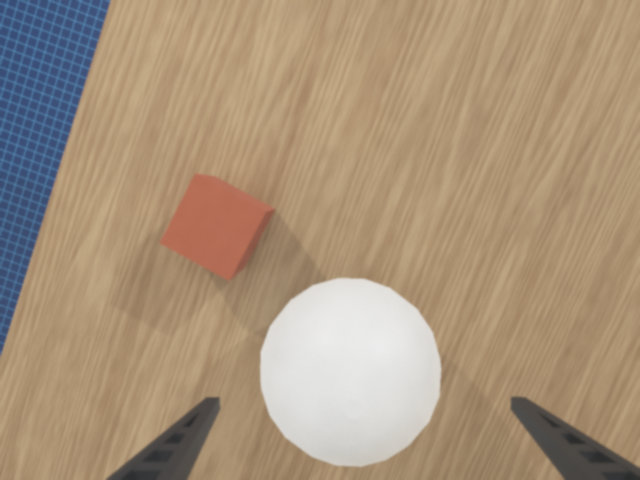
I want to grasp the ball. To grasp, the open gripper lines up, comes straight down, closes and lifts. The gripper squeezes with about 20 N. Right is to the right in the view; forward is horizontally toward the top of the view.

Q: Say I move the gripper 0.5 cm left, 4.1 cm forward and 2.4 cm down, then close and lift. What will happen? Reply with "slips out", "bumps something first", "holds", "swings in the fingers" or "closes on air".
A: closes on air
